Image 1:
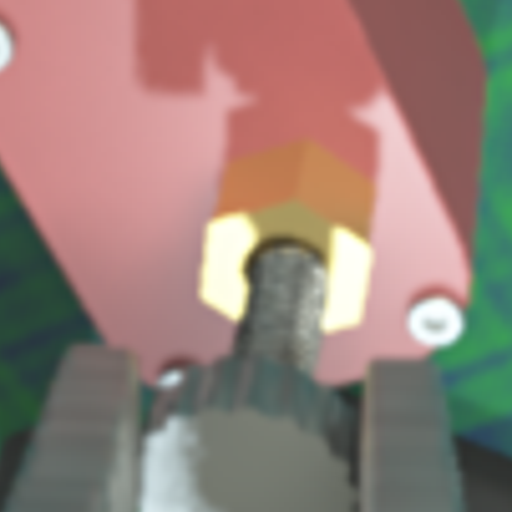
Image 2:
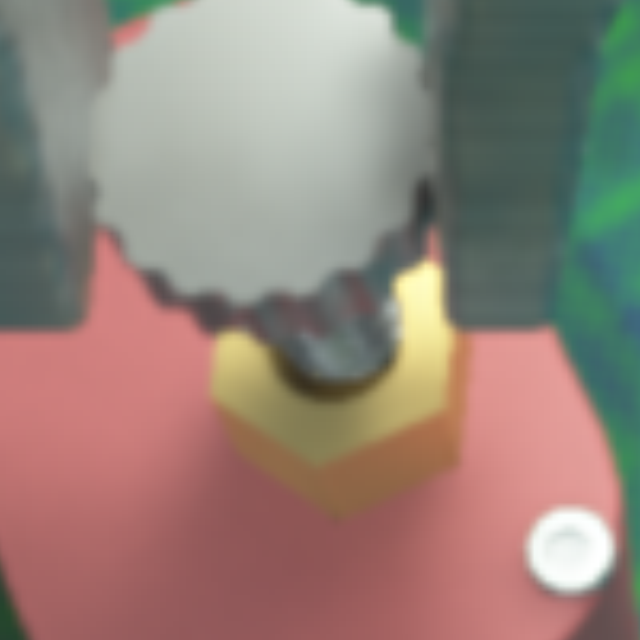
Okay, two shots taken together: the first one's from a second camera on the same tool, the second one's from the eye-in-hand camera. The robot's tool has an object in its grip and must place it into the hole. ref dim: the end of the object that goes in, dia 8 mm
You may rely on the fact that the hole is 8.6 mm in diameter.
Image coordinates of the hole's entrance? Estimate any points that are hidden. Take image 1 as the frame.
(285, 273)

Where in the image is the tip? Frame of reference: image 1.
(291, 280)

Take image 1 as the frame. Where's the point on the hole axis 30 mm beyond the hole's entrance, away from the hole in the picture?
(242, 490)

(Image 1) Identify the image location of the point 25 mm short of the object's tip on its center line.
(249, 466)

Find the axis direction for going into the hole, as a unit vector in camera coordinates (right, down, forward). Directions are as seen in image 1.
[0.05, -0.55, 0.83]

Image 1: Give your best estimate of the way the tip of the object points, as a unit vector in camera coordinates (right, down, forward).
[0.08, -0.57, 0.81]

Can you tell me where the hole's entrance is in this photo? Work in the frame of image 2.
(334, 338)

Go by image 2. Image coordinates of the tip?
(342, 322)

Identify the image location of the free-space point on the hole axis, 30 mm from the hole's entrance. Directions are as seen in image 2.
(257, 126)

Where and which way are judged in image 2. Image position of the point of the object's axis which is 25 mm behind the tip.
(270, 160)

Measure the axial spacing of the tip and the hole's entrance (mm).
1.6 mm

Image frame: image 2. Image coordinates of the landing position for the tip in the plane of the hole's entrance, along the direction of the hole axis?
(346, 332)

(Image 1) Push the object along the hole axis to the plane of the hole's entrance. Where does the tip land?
(293, 270)

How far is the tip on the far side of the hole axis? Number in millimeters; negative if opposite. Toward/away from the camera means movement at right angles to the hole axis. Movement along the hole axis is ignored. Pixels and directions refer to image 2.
0.1
